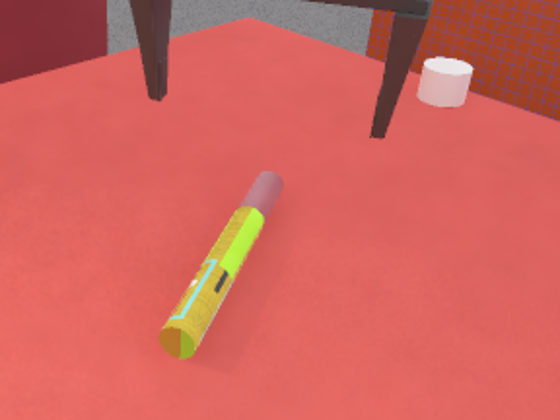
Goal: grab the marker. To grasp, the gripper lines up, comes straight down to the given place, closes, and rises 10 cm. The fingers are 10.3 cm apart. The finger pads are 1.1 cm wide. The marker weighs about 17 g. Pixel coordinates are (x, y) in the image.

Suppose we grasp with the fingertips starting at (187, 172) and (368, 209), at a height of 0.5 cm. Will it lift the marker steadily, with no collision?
Yes
